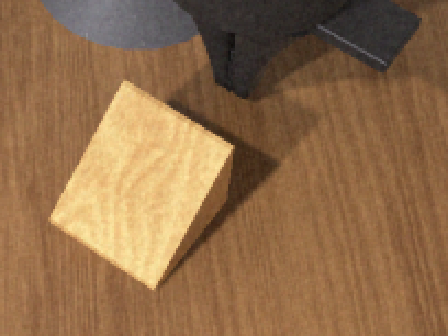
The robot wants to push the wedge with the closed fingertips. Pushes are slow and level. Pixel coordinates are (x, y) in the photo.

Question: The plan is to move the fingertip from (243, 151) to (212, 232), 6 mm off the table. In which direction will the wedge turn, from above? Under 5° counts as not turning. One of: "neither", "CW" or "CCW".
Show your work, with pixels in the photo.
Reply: In the photo, it goes mostly down.
The center of mass is at (150, 180). Projected to the push's height, it's at (149, 190).
The push's line passes right of the center of mass.
Pushing down, right of the center of mass, turns it clockwise.
Answer: CW
